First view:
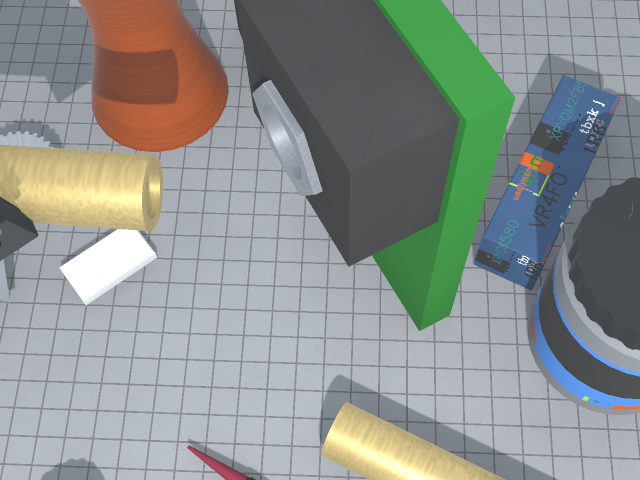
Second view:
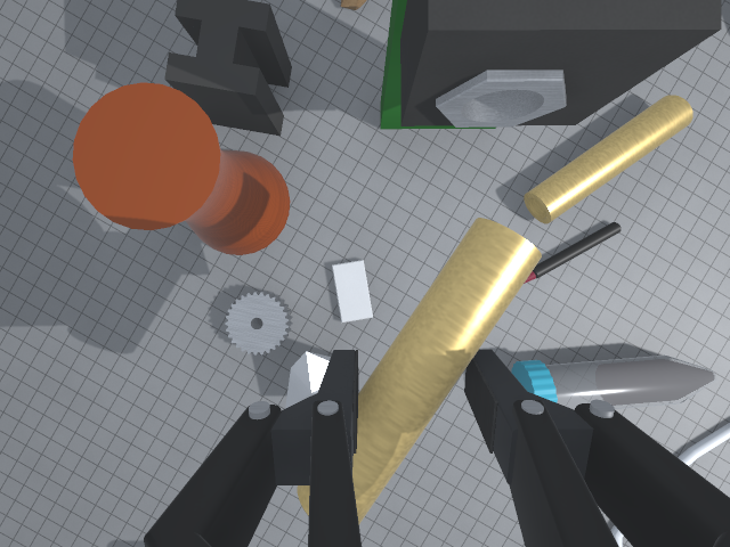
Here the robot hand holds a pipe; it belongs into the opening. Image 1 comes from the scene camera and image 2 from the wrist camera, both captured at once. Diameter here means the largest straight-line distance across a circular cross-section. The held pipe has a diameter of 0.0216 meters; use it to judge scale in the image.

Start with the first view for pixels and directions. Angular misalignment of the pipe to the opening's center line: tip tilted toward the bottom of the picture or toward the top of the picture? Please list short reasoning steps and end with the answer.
Tip at [153, 192]
30 mm back along its center line: [49, 186]
If it were straight, that would be at [53, 239]
The difference has a component of 51.4 px toward the top of the picture
At about 3.63 px/mm, that's 51.4 / 3.63 = 14.2 mm
Its tail end leans asin(14.2 / 30) = 28° that way, so its tip points toward the bottom of the picture
Answer: Down

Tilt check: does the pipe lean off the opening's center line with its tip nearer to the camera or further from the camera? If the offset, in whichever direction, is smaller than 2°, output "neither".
Nearer

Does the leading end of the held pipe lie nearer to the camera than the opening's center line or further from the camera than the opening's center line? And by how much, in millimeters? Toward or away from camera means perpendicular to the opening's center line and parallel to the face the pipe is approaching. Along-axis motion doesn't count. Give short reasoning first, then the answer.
The first view: tip at [153, 192], opening at [282, 142]
The second view: tip at [507, 238], opening at [501, 107]
Let g be the gap along the axis, d the offset away from the first view's camera, and s the offset downward in the first view
s ≈ -2.7 mm
In the first view it looks 38.8 mm out along the axis: 0.98 g + 0.2 d = 38.8
In the second view it looks 1.7 mm across the axis (right is positive): -0.77 d + 0.64 s = 1.7
Solving: g = 40.5 mm, d = -4.5 mm
Answer: Nearer, 4.5 mm

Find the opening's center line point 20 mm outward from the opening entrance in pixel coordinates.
[221, 171]

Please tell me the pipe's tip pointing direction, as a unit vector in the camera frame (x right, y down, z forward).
[0.99, 0.07, -0.08]

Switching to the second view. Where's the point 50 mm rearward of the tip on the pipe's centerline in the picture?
[413, 377]

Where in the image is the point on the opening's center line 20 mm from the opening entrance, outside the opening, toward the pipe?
[501, 173]

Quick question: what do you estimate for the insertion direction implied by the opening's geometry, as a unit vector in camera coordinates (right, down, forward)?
[-0.01, -1.00, -0.02]

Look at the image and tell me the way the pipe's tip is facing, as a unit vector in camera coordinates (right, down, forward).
[0.55, -0.83, -0.03]

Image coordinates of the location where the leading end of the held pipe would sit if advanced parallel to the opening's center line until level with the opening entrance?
[507, 100]

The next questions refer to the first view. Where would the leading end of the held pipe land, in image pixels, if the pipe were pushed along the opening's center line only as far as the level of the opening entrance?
[280, 132]
